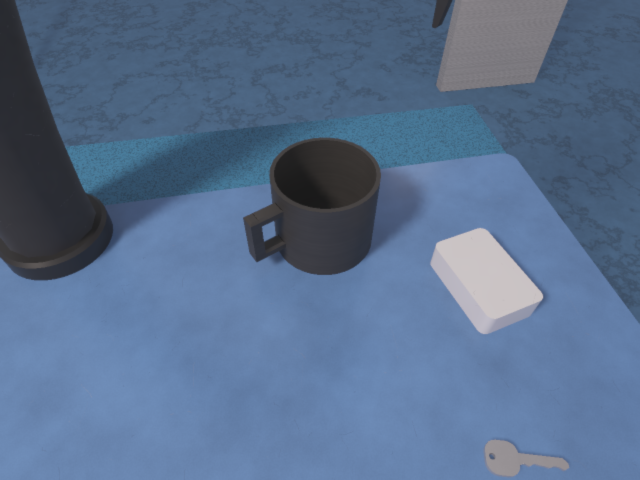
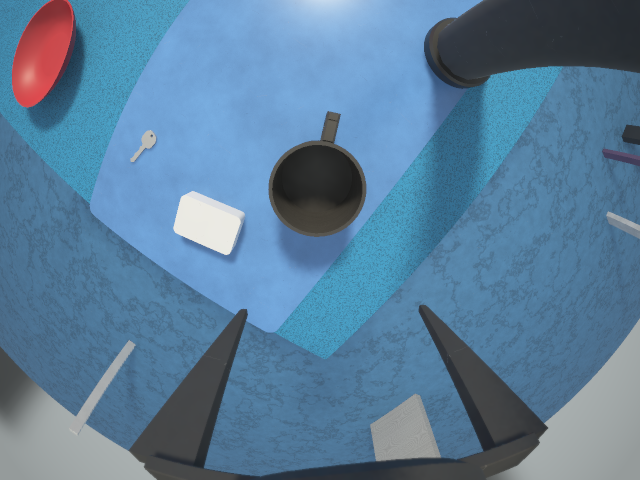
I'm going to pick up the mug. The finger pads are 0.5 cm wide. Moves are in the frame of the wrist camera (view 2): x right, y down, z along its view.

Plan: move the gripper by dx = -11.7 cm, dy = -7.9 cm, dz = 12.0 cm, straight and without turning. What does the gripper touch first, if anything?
The mug

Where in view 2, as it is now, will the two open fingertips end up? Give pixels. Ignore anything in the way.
(174, 205) and (262, 201)

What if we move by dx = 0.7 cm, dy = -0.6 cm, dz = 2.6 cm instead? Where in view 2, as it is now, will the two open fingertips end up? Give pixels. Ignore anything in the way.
(267, 293) and (416, 290)

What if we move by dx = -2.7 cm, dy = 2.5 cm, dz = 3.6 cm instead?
(225, 330) and (363, 331)

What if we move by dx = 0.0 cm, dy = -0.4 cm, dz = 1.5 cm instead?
(253, 299) and (411, 296)

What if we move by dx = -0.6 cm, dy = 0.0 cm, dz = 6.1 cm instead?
(259, 292) and (386, 290)

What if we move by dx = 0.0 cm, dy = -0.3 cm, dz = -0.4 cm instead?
(245, 308) and (421, 304)

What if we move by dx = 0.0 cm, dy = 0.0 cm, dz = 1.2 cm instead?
(252, 307) and (412, 303)

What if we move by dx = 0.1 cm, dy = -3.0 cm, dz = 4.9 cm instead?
(264, 256) and (399, 254)

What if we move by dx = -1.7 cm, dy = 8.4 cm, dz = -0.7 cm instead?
(229, 430) and (383, 430)
